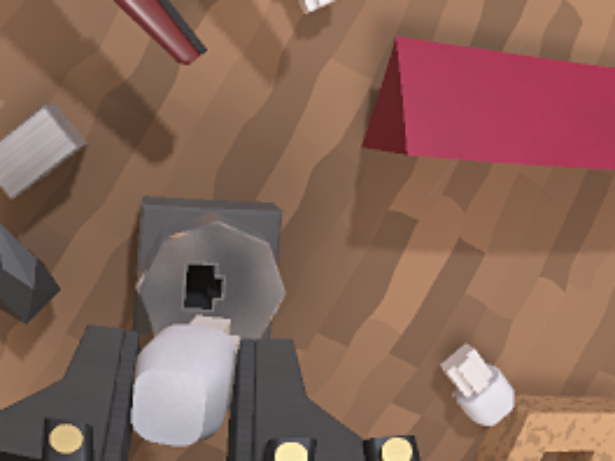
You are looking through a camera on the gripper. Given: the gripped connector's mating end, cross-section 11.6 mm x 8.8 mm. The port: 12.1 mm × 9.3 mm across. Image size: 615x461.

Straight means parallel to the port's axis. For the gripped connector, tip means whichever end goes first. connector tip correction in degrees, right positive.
-15

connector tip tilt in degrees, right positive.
15

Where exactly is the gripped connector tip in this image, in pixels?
(211, 344)

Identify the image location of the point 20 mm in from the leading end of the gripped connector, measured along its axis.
(187, 380)

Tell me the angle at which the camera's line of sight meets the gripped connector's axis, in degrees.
22

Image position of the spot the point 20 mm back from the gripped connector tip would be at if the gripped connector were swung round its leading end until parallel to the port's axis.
(220, 385)

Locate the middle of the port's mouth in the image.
(199, 287)

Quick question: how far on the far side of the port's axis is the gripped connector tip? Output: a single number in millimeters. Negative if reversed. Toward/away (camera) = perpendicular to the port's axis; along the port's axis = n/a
1

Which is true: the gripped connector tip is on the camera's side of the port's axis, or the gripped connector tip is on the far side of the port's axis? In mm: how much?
1 mm to the far side

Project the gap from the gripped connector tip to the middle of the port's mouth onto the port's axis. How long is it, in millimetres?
39 mm

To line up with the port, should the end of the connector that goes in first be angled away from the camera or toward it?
toward

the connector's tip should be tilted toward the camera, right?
yes

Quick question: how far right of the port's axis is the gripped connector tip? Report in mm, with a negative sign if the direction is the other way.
0

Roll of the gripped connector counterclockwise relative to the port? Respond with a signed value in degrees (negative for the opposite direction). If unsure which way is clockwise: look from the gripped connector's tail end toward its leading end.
0
